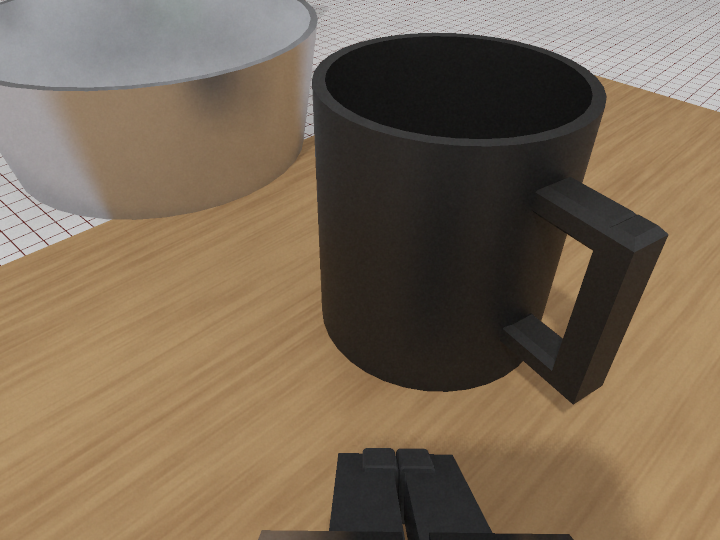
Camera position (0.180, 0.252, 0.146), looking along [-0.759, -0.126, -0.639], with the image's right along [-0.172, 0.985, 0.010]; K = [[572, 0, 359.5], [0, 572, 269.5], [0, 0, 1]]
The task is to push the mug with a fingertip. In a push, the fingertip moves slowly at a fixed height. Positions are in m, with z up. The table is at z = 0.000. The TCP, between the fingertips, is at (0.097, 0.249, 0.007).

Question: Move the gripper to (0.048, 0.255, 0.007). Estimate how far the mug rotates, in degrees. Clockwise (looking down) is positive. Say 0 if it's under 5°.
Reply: 0
